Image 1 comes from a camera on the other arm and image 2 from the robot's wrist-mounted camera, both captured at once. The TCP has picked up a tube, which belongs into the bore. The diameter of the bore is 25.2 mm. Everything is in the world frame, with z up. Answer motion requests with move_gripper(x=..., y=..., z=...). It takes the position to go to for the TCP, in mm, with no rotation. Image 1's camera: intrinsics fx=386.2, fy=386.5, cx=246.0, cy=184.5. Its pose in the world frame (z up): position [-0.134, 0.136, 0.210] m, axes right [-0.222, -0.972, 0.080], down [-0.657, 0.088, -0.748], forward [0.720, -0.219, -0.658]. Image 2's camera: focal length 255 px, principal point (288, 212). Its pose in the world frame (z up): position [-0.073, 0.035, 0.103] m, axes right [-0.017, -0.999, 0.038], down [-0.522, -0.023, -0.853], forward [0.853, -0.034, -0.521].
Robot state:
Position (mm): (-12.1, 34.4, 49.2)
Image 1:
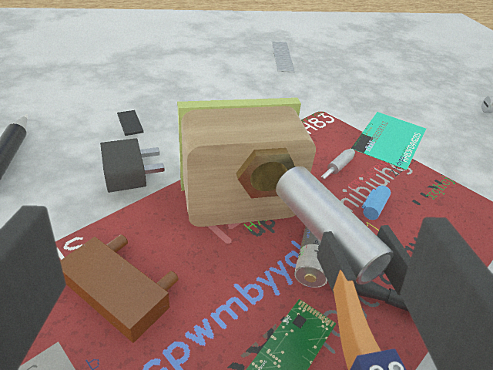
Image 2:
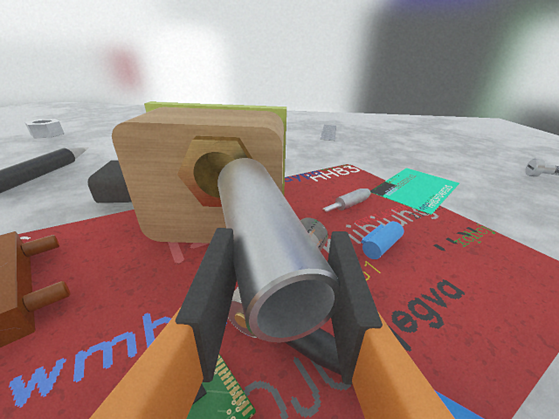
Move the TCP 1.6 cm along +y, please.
move_gripper(x=-12.1, y=50.4, z=49.2)
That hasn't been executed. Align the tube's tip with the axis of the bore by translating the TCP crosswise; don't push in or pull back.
move_gripper(x=-11.9, y=48.1, z=49.4)
